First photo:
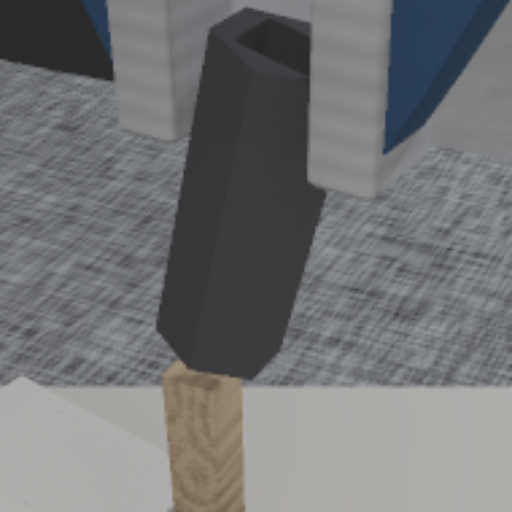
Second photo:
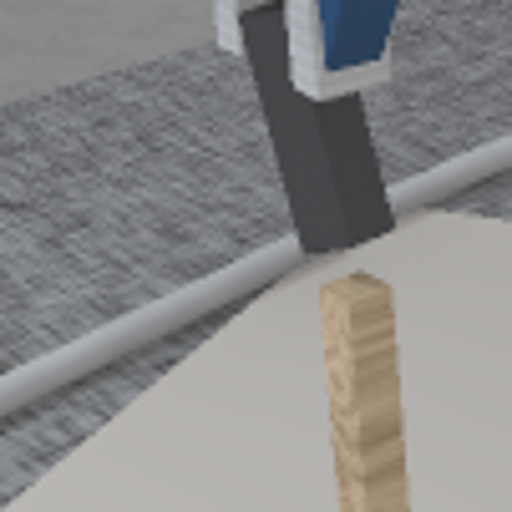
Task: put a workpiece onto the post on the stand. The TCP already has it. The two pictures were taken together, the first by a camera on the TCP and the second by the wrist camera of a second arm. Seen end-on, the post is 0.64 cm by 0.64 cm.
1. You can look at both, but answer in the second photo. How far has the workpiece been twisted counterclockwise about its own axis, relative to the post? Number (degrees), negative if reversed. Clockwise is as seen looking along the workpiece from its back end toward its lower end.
+2
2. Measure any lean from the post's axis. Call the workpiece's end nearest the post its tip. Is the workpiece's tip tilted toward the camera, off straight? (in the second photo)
Yes.
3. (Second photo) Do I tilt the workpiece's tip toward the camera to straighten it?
No.
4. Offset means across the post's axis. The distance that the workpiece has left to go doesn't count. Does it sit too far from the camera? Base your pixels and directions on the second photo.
Yes.
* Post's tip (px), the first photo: (201, 368)
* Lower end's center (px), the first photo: (218, 341)
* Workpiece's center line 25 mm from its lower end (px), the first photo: (279, 85)
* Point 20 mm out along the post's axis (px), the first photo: (190, 175)
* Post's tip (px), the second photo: (355, 287)
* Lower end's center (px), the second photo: (347, 236)
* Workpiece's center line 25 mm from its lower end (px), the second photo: (290, 29)
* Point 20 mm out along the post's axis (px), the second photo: (341, 124)
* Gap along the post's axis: 4.9 mm
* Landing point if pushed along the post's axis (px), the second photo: (350, 274)
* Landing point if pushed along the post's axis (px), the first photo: (220, 383)
